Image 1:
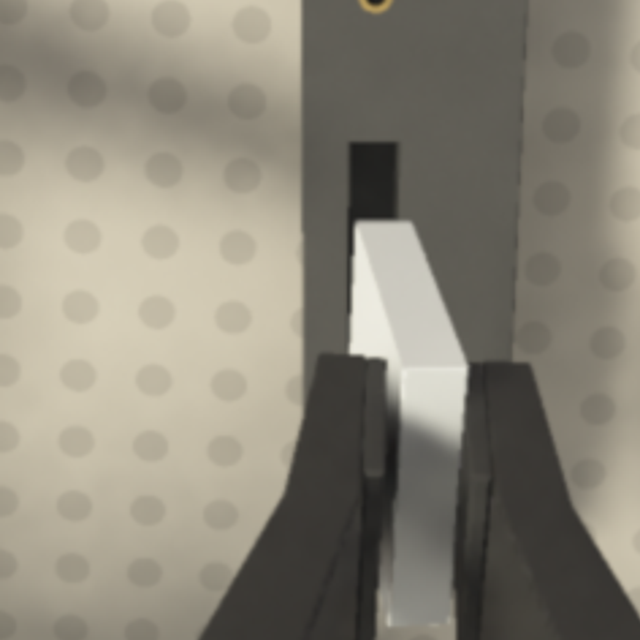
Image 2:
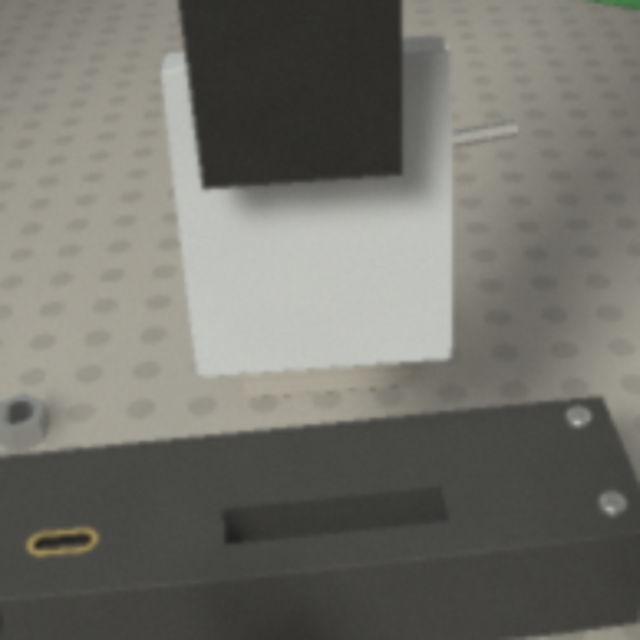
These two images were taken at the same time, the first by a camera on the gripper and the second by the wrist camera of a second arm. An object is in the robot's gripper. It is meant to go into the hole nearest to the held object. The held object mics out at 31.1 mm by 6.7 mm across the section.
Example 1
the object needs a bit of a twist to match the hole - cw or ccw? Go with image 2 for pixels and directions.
ccw
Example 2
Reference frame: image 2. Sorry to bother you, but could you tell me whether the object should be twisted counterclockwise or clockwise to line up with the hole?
Counterclockwise
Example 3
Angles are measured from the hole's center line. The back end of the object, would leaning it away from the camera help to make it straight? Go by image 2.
No
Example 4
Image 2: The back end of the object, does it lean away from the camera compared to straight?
Yes
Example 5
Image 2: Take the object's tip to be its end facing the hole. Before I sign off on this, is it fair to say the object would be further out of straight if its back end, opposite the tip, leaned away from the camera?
Yes
